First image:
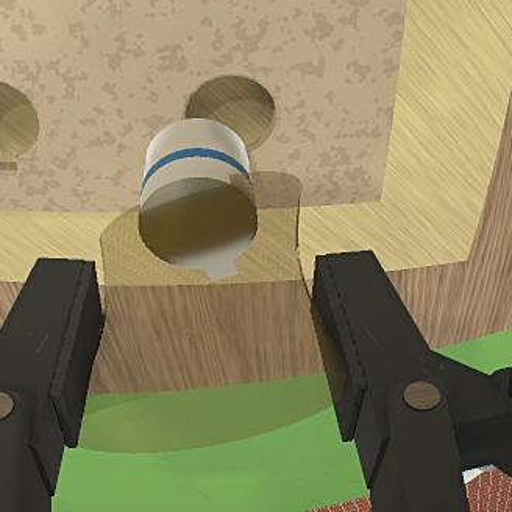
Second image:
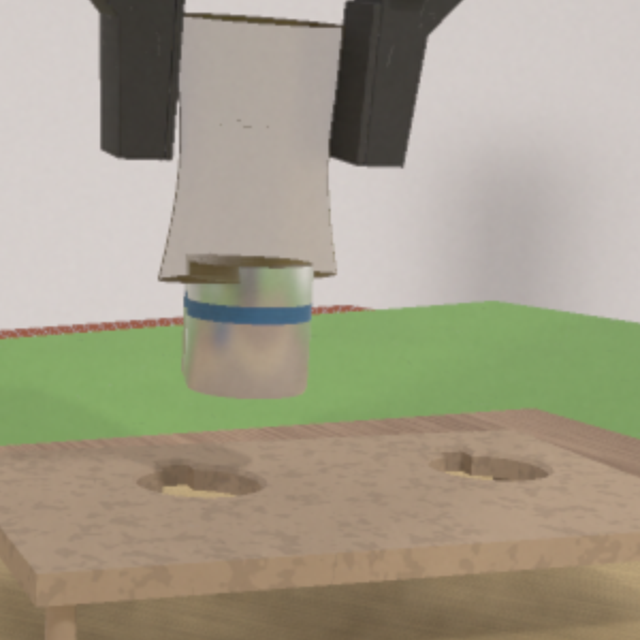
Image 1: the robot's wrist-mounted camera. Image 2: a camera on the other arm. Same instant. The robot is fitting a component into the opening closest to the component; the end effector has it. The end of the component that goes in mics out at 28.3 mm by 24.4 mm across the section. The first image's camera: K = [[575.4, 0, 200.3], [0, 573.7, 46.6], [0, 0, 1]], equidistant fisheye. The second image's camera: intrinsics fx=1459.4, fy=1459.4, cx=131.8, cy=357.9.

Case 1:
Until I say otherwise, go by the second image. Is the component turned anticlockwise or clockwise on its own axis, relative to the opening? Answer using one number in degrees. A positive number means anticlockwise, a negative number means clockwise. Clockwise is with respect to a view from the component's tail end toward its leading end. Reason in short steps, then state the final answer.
Across its leading end, its midline runs from (201,393) to (287,383)
Matched to the opening, that would run from (190,389) to (298,386)
So it's rolled about 20° anticlockwise
Answer: 20
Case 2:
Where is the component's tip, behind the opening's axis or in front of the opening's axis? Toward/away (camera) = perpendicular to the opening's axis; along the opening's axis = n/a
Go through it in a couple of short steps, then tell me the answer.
The second image: leading end at (245,387), opening at (199,479)
The first image: leading end at (196,160), opening at (231,119)
Let g be the gap along the axis, d the offset away from the second image's camera, and s the offset to the right in the second image
s ≈ 8.3 mm
In the second image it looks 18.5 mm out along the axis: 0.97 g + 0.25 d = 18.5
In the first image it looks 8.6 mm out along the axis: 0.48 g + 0.77 d - 0.42 s = 8.6
Solving: g = 17.9 mm, d = 4.5 mm
Answer: Behind
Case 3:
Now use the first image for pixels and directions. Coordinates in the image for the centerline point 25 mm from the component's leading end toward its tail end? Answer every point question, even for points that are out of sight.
(197,225)
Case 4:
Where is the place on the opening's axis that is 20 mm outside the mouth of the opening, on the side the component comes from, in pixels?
(236,159)
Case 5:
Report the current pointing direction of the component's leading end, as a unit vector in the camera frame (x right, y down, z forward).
[-0.01, -0.36, 0.93]
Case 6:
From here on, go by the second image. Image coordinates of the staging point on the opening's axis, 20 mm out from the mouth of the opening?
(203,380)
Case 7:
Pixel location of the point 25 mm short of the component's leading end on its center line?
(251,262)
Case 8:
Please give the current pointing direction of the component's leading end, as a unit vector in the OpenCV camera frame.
[-0.03, 0.99, 0.16]
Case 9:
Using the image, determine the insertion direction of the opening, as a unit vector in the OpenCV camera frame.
[-0.03, 0.99, 0.17]
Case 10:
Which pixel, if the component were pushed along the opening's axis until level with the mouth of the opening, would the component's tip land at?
(241,476)
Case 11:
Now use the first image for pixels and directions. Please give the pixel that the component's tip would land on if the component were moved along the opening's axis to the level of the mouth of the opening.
(195,124)
